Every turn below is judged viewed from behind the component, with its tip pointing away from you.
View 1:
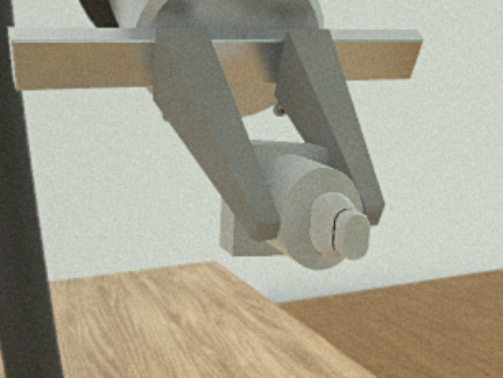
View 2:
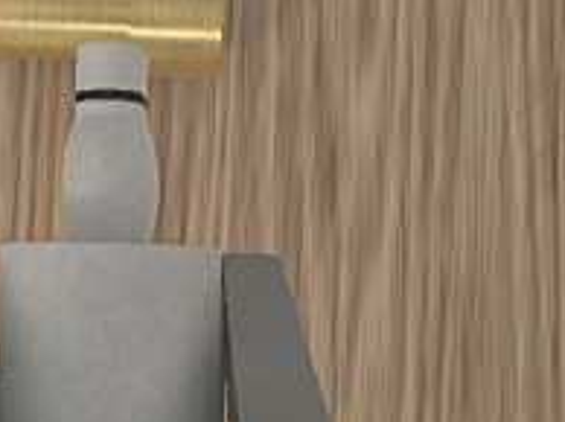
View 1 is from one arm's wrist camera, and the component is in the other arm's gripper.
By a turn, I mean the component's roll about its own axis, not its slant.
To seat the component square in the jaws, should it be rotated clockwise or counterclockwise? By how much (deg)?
7° clockwise

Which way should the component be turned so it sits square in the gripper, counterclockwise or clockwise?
Clockwise
